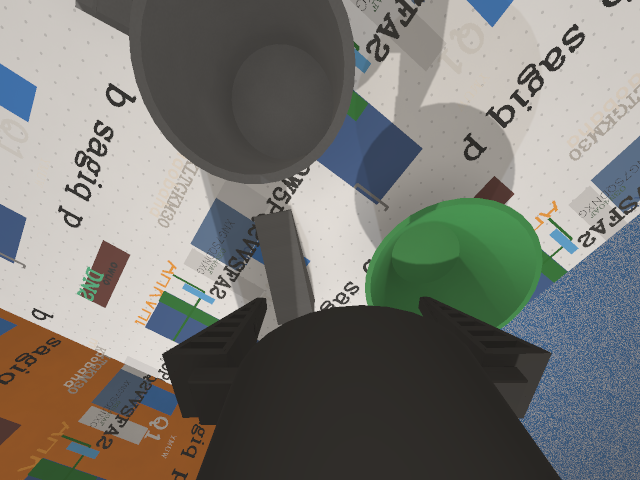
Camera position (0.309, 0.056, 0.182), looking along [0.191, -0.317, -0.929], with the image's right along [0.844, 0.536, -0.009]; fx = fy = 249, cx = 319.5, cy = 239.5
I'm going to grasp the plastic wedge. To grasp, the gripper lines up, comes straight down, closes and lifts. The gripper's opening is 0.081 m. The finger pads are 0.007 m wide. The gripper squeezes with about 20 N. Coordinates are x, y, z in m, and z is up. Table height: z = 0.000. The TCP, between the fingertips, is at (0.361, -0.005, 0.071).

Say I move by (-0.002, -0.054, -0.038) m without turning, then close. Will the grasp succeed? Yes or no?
No
